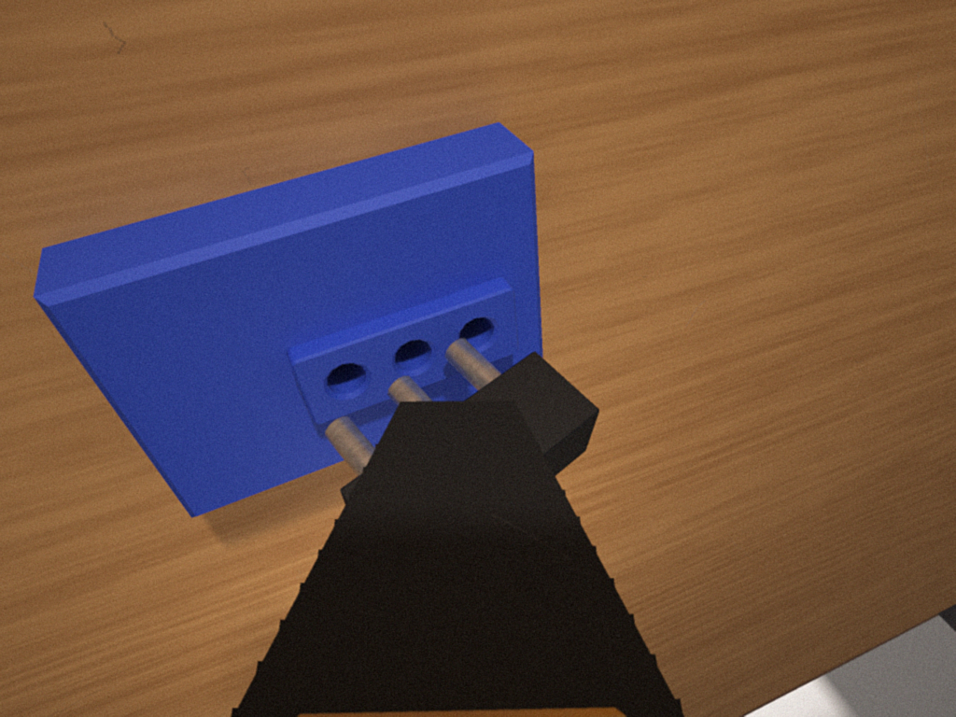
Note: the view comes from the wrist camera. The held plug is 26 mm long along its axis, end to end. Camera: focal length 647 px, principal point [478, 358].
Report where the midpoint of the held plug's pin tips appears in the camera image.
[399, 386]
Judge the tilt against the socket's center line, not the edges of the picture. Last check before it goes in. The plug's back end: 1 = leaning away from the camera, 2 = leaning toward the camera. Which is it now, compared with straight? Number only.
1
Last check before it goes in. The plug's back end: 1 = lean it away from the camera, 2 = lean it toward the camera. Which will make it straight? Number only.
2
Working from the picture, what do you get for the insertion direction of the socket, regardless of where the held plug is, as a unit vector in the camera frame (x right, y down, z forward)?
[-0.38, -0.60, 0.70]
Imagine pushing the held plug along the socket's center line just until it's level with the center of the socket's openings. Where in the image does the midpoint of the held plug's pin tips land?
[389, 365]
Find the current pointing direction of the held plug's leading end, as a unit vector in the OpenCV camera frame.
[-0.65, -0.63, 0.43]
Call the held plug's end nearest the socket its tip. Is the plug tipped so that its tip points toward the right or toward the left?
Its tip points toward the left.
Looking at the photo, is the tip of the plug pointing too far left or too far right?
It's pointing too far left.
